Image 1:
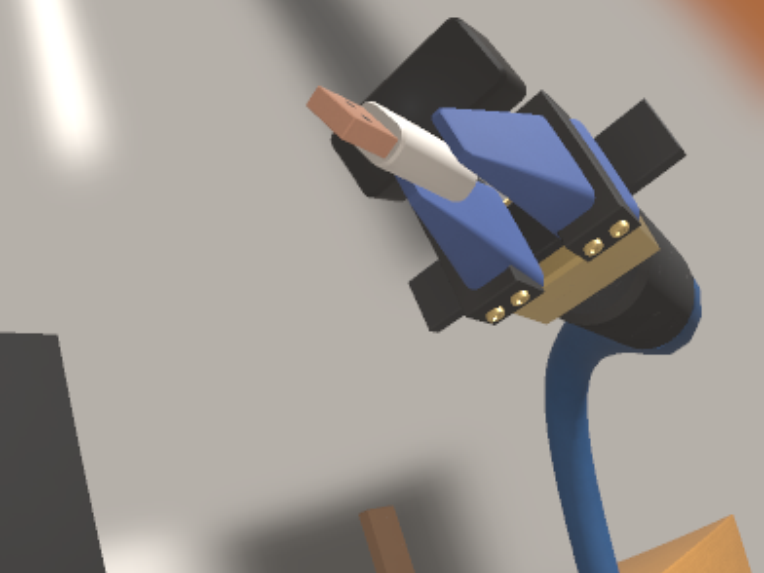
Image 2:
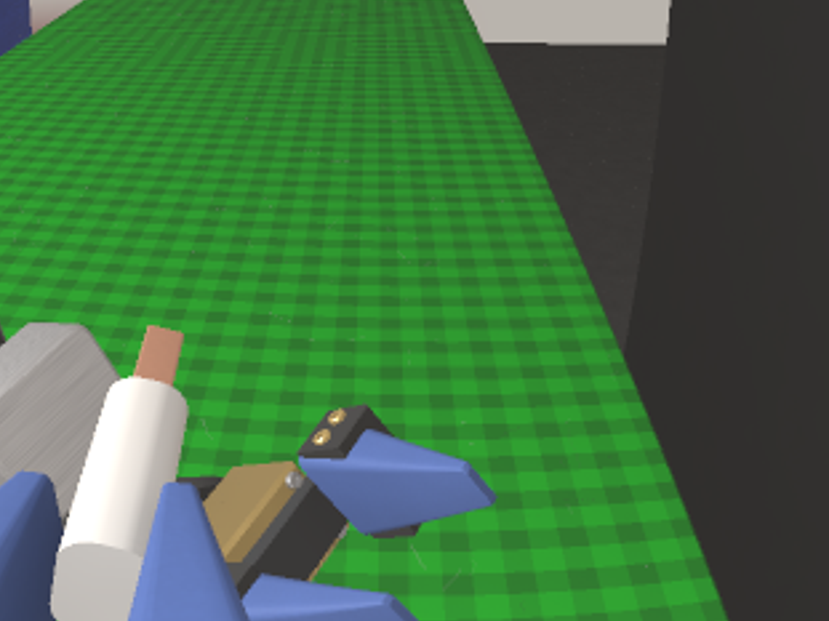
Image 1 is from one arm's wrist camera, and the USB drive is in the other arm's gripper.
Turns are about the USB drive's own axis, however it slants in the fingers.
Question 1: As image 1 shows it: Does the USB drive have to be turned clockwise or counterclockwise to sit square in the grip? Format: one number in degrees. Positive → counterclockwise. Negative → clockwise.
-14
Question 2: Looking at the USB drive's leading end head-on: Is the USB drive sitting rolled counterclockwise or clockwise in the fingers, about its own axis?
counterclockwise
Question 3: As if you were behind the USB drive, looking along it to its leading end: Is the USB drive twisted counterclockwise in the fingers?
no
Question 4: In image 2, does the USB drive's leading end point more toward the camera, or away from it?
away
